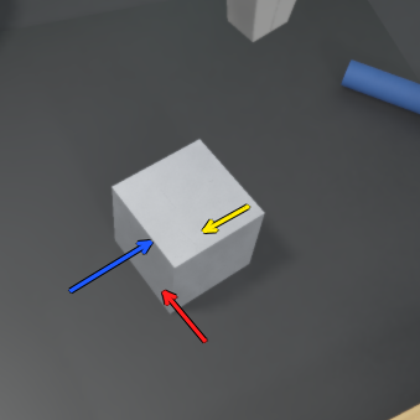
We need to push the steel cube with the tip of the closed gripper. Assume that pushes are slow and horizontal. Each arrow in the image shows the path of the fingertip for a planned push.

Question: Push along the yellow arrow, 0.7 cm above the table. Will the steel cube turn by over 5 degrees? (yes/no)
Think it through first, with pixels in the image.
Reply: The push goes from [247, 206] to [204, 230].
In the image, it goes mostly left.
The center of mass is at [184, 227]. Projected to the push's height, it's at [182, 245].
The push's line passes through the center of mass.
Pushing left, through the center of mass, slides it with almost no turn.
Answer: no
